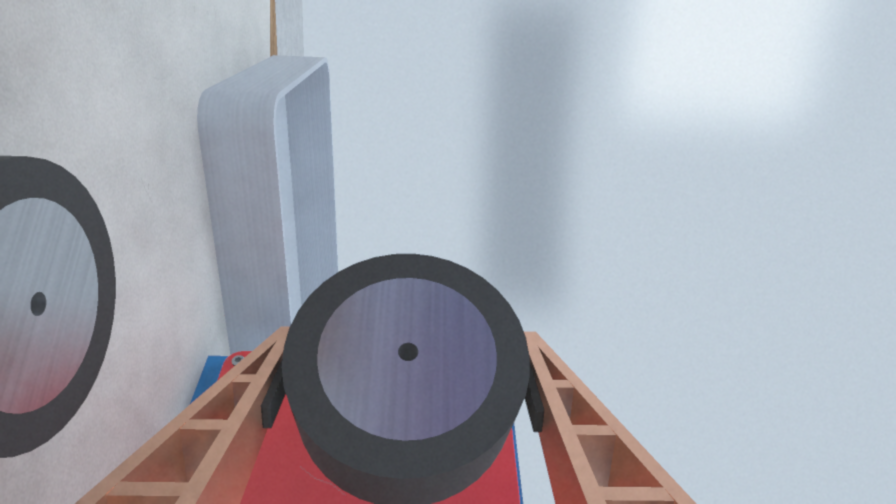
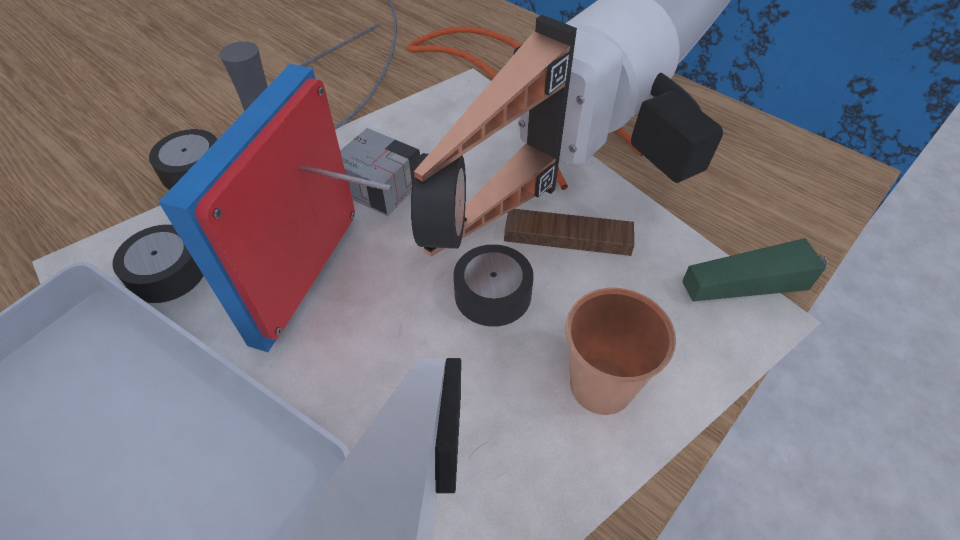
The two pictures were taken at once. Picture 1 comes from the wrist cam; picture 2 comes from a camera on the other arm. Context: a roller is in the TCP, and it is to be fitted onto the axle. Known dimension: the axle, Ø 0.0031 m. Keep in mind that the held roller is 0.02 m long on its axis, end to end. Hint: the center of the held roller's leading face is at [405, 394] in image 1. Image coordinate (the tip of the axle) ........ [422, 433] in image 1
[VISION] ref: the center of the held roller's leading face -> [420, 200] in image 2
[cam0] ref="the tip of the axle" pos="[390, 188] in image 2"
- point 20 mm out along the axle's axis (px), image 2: [427, 196]
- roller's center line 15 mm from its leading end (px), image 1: [407, 364]
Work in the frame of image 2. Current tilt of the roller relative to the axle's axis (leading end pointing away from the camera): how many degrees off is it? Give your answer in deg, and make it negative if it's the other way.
-7
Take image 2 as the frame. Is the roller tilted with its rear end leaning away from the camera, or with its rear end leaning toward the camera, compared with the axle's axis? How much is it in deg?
away, 7°
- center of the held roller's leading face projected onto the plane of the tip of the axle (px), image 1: [406, 434]
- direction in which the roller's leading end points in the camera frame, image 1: [-0.08, 0.60, 0.80]
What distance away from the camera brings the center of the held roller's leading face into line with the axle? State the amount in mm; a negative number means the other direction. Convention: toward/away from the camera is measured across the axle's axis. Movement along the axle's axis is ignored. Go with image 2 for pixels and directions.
-3
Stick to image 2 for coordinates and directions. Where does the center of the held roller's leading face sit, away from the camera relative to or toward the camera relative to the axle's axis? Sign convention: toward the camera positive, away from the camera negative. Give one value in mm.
-3
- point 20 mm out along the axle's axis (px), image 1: [424, 382]
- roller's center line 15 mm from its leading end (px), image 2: [449, 201]
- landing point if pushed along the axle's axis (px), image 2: [391, 193]
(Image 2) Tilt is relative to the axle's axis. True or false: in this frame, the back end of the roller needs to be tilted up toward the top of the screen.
False
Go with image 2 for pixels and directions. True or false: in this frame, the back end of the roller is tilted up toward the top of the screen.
True
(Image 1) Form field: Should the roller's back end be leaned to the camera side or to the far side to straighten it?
The back end should be leaned 12° to the far side.
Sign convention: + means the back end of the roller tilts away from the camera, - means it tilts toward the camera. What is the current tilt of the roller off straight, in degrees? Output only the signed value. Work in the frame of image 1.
-12
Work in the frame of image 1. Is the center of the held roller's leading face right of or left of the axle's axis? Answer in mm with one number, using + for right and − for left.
-4
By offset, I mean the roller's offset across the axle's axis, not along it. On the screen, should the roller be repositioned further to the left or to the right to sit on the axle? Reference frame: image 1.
It should be repositioned further to the right.
